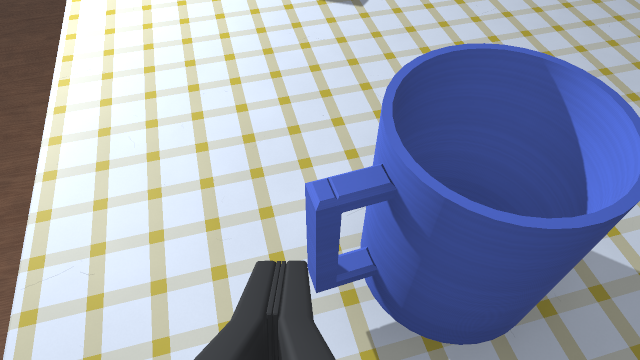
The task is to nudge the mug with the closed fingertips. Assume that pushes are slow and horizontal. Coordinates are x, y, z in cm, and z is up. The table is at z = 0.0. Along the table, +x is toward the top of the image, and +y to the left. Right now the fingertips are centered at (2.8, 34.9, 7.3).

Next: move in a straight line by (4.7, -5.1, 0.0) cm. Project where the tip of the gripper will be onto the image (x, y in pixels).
(427, 171)

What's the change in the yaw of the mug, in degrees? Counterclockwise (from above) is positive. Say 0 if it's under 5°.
-16

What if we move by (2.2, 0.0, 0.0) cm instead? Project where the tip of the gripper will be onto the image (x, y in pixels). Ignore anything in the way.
(285, 230)

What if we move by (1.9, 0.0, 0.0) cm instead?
(285, 238)

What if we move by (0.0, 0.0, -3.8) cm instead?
(288, 335)

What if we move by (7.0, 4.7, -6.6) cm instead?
(206, 218)

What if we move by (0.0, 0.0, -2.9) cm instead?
(287, 327)

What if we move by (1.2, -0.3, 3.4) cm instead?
(287, 193)
